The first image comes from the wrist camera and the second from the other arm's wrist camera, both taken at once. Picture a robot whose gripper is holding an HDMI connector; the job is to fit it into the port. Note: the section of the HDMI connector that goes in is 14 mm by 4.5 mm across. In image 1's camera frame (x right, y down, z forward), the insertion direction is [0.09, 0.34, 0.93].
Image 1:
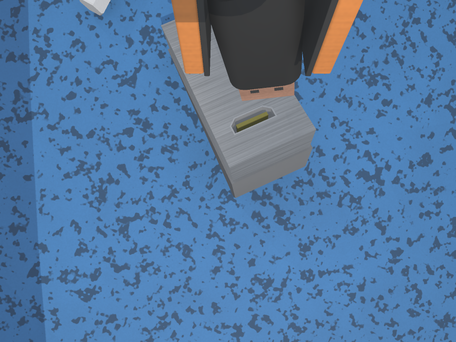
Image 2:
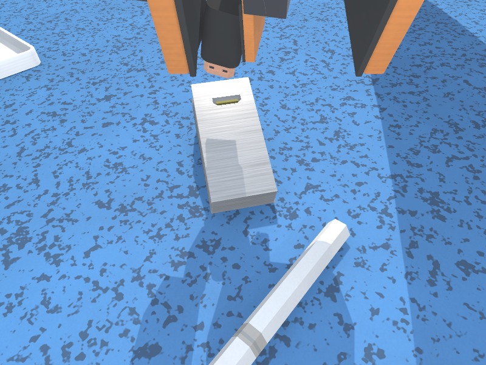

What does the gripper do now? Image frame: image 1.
Swing the HDMI connector's tail end 6° right and 3° to the far side, pivoting on its leading end. Twist it 24° counterclockwise, as seen from its tail end. Shift the HDMI connector 4 mm left and 2 mm to the far side. Then push it straight in.
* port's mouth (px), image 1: [252, 118]
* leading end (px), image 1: [267, 91]
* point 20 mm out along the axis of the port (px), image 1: [250, 81]
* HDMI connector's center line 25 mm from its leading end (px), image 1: [258, 23]
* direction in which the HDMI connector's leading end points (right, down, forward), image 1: [0.19, 0.29, 0.94]
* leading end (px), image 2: [218, 72]
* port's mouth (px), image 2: [226, 100]
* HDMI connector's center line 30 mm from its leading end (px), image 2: [226, 17]
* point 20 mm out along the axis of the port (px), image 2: [227, 73]
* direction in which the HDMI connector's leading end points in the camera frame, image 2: [-0.16, 0.41, 0.90]
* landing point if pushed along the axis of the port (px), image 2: [219, 95]
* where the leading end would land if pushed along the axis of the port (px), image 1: [265, 122]

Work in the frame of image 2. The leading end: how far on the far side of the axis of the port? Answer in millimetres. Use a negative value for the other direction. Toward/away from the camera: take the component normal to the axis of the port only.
3

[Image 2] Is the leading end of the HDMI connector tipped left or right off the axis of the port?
left
